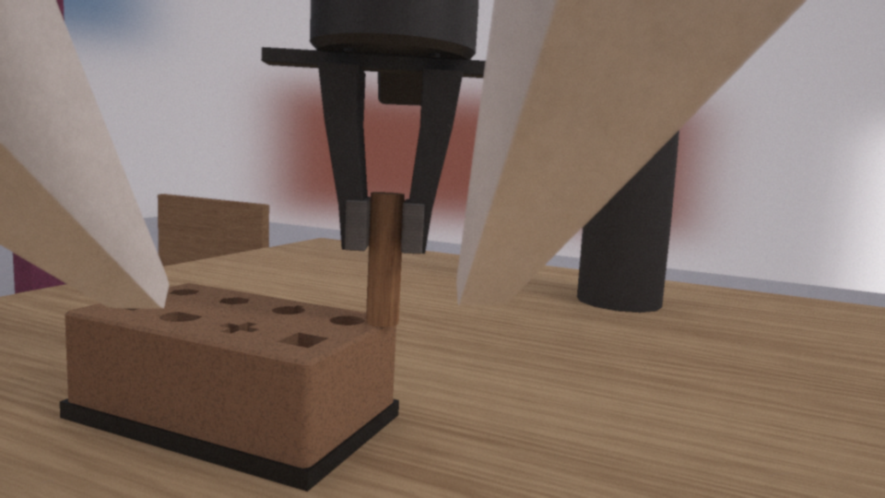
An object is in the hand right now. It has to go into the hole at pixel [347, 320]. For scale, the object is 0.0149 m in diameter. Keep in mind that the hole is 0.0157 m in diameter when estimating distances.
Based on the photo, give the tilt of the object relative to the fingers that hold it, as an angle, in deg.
0 deg
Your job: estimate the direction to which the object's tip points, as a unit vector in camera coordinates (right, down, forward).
[-0.06, 0.99, 0.15]
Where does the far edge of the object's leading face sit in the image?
(382, 317)
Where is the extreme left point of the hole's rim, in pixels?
(329, 320)
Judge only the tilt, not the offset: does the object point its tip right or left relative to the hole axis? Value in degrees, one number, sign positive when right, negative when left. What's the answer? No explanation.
0
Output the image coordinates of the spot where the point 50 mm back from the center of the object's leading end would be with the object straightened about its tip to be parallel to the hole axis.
(387, 212)
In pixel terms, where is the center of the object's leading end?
(382, 322)
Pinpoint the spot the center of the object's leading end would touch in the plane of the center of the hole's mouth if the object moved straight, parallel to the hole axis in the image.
(382, 322)
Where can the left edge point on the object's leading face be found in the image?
(365, 322)
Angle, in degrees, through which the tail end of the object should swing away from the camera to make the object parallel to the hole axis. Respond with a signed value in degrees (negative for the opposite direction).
0
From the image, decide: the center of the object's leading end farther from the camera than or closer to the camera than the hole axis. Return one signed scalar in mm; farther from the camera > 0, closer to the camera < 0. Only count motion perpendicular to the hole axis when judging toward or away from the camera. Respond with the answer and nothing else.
-2.3
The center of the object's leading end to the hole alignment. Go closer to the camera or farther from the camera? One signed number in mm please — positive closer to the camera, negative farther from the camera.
-2.3
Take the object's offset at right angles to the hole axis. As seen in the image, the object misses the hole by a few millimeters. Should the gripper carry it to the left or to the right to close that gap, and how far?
To the left, 15.9 mm
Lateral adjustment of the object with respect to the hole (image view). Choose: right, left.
Left
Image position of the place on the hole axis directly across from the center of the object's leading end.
(347, 320)
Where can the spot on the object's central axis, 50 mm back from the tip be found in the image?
(387, 212)
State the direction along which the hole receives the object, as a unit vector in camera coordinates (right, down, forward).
[-0.06, 0.99, 0.15]
